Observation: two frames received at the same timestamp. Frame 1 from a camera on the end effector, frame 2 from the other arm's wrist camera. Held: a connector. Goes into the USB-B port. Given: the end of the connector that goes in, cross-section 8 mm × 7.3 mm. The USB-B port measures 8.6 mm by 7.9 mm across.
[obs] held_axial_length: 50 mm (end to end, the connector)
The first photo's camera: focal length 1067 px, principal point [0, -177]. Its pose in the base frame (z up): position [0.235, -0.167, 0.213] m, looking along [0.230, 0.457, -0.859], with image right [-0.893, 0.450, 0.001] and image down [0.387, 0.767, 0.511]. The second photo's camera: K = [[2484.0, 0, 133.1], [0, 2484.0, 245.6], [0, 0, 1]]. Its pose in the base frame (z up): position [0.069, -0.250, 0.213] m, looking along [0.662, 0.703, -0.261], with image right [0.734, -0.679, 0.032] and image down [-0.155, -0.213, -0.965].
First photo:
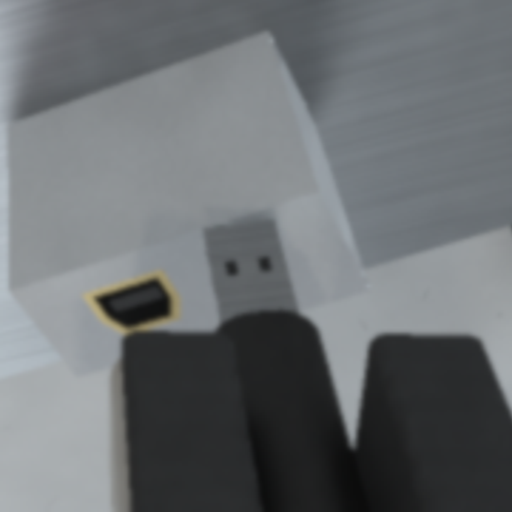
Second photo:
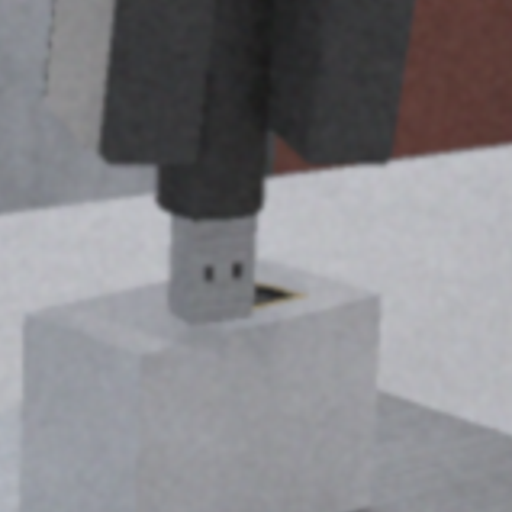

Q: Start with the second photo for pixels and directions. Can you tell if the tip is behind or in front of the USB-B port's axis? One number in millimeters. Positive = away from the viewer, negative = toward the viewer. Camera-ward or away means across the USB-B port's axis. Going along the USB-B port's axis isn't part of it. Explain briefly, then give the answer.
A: The second photo: tip at [205, 313], USB-B port at [249, 294]
The first photo: tip at [240, 242], USB-B port at [137, 304]
Let g be the gap along the axis, d the offset away from the second photo's camera, and s the offset to the right in the second photo
s ≈ -5.0 mm
In the second photo it looks -2.3 mm out along the axis: 0.96 g + 0.28 d = -2.3
In the first photo it looks 12.4 mm across the axis (right is positive): -0.45 d - 0.89 s = 12.4
Solving: g = 2.8 mm, d = -17.7 mm
So: -17.7
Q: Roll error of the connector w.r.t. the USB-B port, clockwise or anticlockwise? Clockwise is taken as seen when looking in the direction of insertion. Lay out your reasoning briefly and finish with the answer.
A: Across its tip, its midline runs from [173, 316] to [236, 309]
Matched to the USB-B port, that would run from [179, 319] to [230, 306]
So it's rolled about 16° clockwise
So: Clockwise
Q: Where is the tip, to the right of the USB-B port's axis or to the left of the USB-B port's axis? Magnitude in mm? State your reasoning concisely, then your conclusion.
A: Tip at [205, 313], USB-B port at [249, 294]
Gap along the axis ≈ 2.7 mm
Pushed straight in, it lands at [204, 336]
Its miss has a component of 43.6 px to the left
Scale that way ≈ 8.72 px/mm
Offset = 43.6 / 8.72 = 5.0 mm
So: 5.0 mm left
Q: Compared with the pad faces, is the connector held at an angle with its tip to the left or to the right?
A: Right
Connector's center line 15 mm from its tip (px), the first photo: [269, 368]
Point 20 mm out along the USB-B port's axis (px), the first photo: [158, 473]
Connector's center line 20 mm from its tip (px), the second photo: [212, 137]
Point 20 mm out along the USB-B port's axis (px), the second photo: [257, 129]
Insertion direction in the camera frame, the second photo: [-0.03, 0.96, 0.26]
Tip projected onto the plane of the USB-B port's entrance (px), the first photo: [236, 222]
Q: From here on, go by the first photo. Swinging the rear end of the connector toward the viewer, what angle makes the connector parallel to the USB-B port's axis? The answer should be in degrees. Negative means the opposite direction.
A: 0
